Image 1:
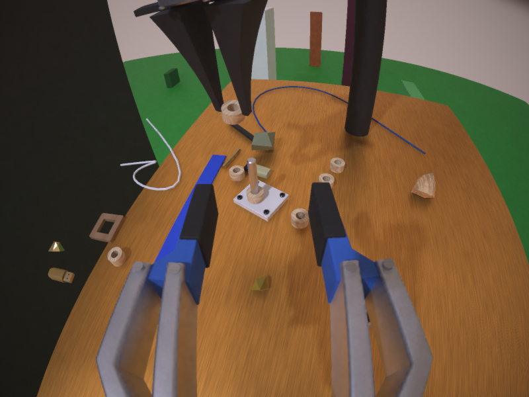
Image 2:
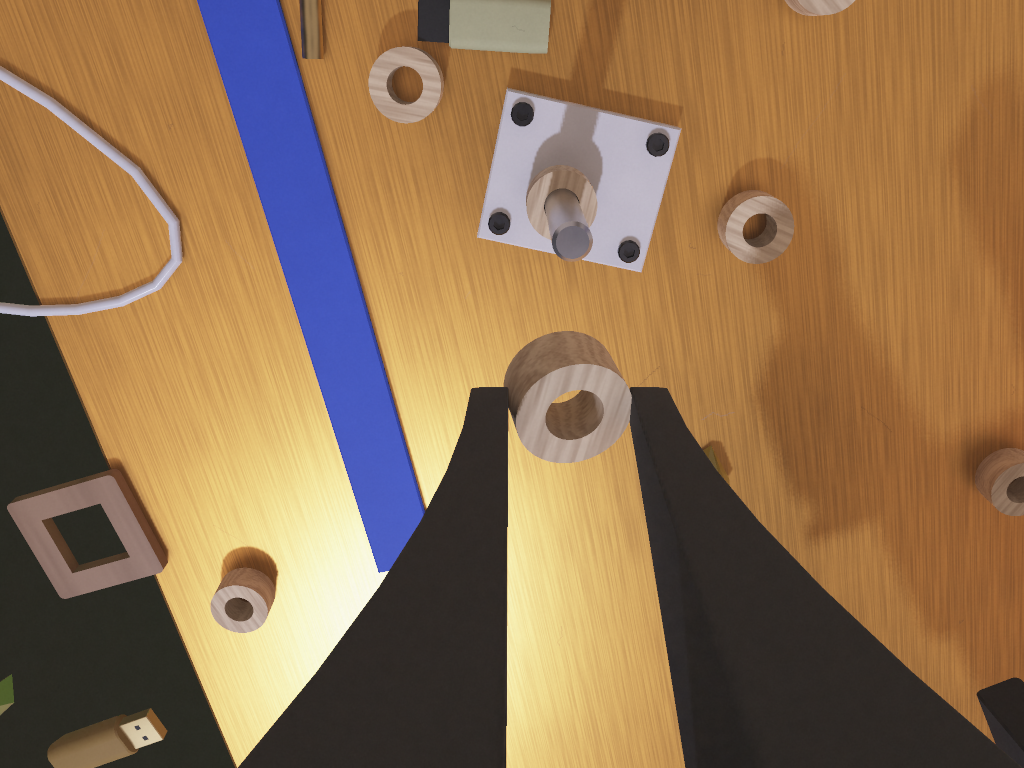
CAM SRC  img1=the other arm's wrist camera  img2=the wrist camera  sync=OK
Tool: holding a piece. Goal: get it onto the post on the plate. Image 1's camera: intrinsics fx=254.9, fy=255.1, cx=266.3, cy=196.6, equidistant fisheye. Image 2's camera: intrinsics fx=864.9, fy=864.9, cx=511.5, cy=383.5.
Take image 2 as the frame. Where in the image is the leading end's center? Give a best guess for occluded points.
[558, 379]
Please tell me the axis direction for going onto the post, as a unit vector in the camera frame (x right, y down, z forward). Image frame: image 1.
[0.05, 0.68, 0.73]
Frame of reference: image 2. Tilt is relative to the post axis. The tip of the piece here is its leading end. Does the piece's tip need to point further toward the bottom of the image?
Yes
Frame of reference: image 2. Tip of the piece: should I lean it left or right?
Right.
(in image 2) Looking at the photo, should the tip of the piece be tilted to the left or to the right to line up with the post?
To the right.
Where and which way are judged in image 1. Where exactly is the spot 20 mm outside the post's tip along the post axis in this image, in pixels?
[249, 143]
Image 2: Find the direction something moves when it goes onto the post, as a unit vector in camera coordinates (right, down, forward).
[0.00, -0.37, 0.93]
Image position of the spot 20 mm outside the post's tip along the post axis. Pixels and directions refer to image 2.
[579, 264]
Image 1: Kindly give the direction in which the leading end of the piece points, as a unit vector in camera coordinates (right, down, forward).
[-0.05, 0.47, 0.88]
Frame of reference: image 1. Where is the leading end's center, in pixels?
[233, 116]
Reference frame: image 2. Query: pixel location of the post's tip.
[572, 242]
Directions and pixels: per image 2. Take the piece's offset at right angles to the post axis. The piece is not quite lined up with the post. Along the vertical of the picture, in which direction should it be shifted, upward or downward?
Upward
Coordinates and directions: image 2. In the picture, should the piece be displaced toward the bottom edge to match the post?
No
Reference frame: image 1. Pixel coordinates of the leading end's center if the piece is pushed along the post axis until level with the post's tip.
[240, 165]
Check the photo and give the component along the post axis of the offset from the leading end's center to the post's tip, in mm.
54.2 mm
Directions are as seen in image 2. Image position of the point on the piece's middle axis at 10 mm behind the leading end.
[573, 412]
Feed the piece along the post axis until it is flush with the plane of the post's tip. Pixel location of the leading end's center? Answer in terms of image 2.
[546, 293]
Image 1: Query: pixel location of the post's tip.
[251, 159]
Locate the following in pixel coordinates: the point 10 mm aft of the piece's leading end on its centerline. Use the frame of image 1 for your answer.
[233, 108]
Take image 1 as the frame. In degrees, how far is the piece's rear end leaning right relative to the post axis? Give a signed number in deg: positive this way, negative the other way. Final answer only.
3.4
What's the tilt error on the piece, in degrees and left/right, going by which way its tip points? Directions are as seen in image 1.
3.4° left
